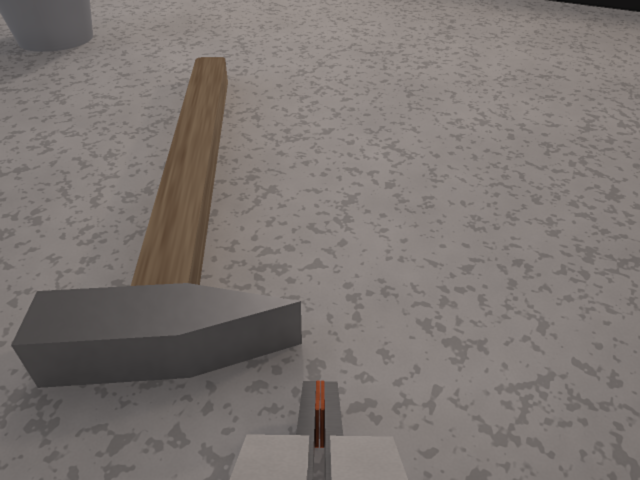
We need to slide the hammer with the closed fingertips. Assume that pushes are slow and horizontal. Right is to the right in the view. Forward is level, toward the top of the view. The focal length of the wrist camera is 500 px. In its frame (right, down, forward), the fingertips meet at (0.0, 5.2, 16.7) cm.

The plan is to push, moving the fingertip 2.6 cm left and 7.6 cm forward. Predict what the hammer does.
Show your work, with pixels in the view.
The push goes from (320, 396) to (261, 246).
In the view, it goes mostly up.
The center of mass is at (156, 294). Projected to the push's height, it's at (158, 302).
The push's line passes right of the center of mass.
Pushing up, right of the center of mass, turns it counterclockwise.
Answer: It slides, and turns counterclockwise by about 40° (seen from above).

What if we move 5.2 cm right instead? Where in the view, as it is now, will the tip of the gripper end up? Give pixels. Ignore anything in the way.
(475, 397)
